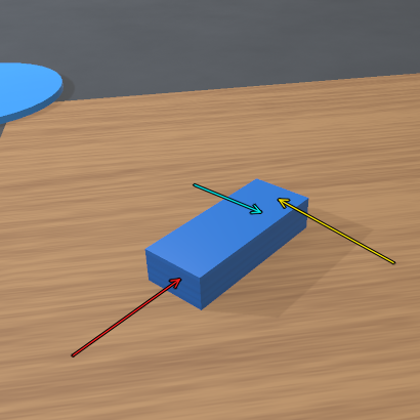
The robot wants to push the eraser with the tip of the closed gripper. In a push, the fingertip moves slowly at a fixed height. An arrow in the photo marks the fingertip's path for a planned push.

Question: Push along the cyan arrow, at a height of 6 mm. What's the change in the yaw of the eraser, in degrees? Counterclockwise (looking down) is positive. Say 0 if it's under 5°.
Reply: -30
